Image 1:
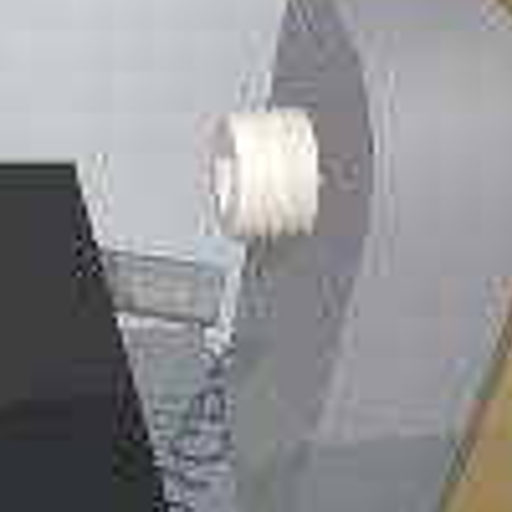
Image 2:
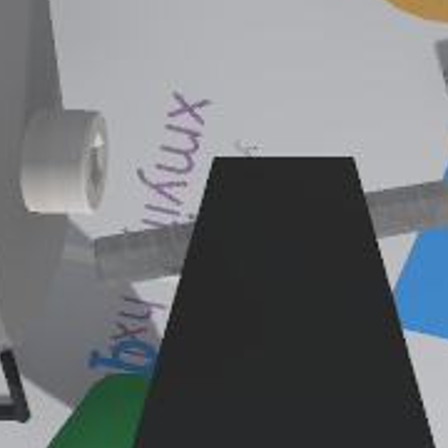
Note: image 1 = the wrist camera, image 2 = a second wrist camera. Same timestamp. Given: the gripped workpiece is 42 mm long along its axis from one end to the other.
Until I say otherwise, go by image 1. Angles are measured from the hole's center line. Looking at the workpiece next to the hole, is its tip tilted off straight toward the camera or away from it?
Its tip is tilted off toward the camera.
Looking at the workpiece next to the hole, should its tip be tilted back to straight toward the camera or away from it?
Its tip should be tilted back away from the camera.
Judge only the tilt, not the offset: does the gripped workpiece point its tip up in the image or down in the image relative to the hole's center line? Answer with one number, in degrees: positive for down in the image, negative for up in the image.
11.7
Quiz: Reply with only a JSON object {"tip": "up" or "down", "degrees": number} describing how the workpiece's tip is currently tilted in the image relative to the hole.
{"tip": "down", "degrees": 11.7}
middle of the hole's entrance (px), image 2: [97, 161]
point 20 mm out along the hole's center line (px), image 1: [18, 184]
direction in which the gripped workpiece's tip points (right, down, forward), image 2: [-0.97, 0.11, -0.24]
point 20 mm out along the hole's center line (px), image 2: [254, 165]
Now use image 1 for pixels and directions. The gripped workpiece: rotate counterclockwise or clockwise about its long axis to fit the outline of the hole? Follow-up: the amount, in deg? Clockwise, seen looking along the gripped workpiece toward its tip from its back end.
0.0°
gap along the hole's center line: 3.7 mm
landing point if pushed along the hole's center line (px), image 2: [62, 262]
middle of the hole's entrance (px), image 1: [223, 176]
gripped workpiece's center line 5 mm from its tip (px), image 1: [165, 289]
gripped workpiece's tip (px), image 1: [222, 298]
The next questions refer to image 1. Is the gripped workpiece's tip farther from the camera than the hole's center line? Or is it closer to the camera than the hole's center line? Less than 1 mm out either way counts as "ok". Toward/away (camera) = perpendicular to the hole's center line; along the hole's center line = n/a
closer
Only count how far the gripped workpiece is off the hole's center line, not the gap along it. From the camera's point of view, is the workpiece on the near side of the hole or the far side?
The near side.
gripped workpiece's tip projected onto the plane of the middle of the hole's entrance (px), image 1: [264, 295]
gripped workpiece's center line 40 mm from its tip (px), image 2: [434, 204]
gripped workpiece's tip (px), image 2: [95, 263]
